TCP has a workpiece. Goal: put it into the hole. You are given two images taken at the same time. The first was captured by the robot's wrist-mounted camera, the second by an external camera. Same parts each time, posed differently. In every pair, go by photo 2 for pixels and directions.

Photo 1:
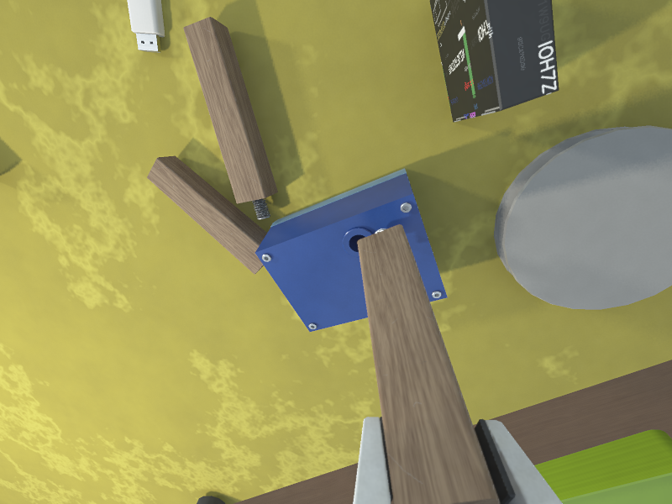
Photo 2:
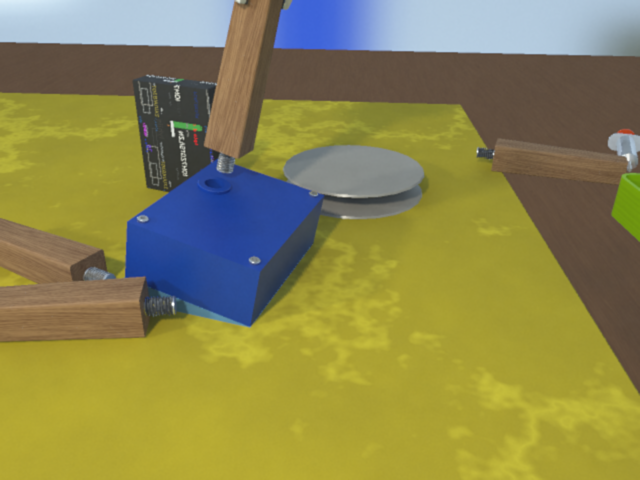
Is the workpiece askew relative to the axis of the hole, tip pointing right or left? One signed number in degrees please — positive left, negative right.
4

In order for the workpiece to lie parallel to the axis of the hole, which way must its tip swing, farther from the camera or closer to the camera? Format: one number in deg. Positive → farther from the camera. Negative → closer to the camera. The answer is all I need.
3
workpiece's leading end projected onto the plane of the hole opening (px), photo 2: (223, 174)
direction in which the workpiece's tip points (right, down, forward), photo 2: [-0.26, 0.85, 0.46]

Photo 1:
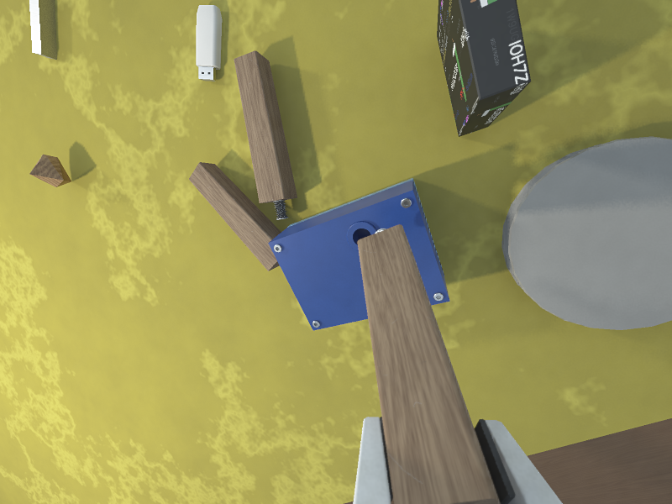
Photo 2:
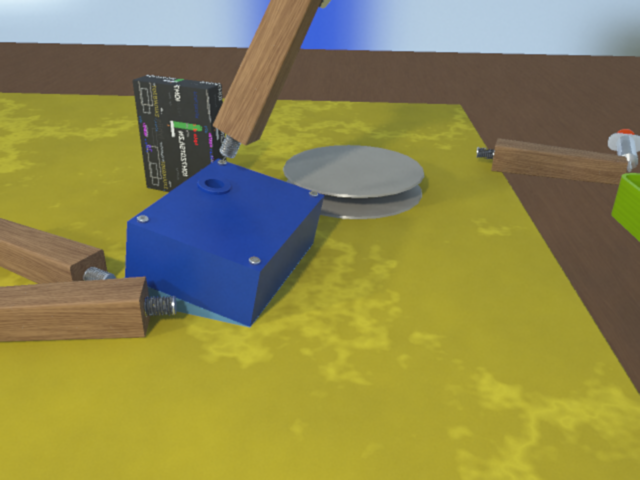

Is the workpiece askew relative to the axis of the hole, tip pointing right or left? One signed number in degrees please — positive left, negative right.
16

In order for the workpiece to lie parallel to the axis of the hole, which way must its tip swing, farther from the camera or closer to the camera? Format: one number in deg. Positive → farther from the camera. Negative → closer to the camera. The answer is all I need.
1
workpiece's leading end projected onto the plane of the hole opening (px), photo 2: (224, 174)
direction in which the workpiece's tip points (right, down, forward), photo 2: [-0.45, 0.78, 0.43]
